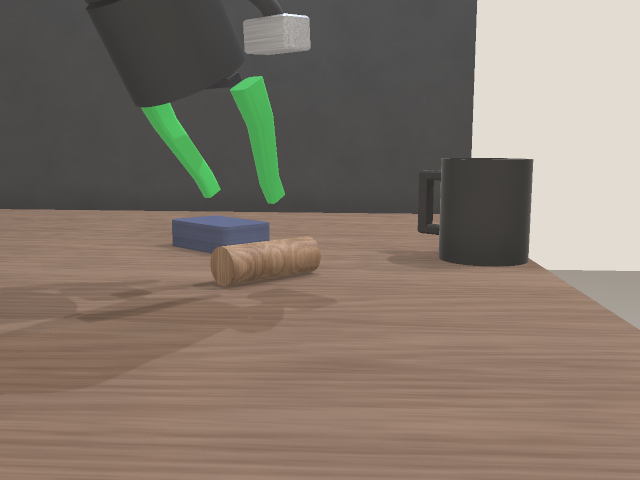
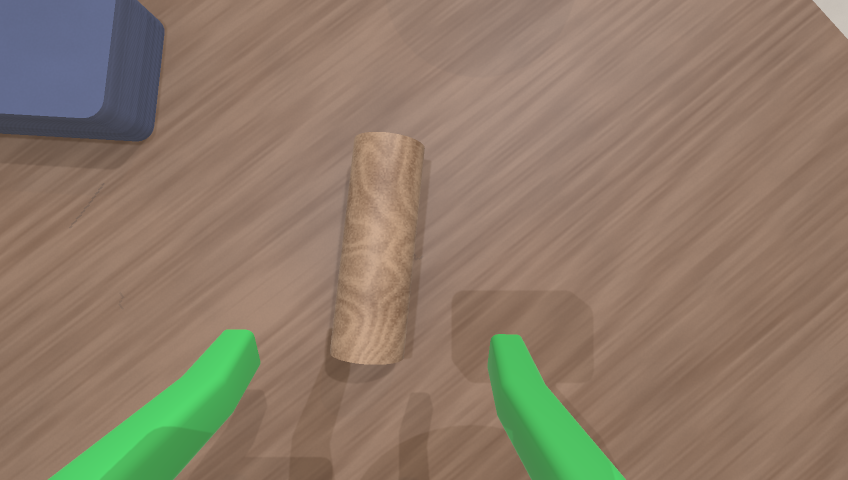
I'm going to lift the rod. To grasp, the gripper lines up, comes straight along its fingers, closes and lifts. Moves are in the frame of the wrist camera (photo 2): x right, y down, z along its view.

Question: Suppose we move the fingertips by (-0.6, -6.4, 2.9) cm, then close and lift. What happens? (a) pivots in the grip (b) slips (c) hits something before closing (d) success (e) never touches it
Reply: e

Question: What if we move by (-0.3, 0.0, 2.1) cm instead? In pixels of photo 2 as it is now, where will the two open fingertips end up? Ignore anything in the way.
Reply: (277, 329) and (467, 332)

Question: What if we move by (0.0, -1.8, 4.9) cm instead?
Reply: (313, 266) and (466, 269)

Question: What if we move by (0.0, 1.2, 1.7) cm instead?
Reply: (282, 372) and (478, 375)

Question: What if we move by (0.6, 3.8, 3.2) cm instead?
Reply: (315, 430) and (488, 433)

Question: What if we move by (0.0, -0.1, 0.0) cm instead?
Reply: (257, 346) and (488, 350)

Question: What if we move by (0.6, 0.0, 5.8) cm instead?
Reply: (335, 308) and (479, 310)

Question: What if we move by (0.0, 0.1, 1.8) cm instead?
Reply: (283, 334) and (478, 338)
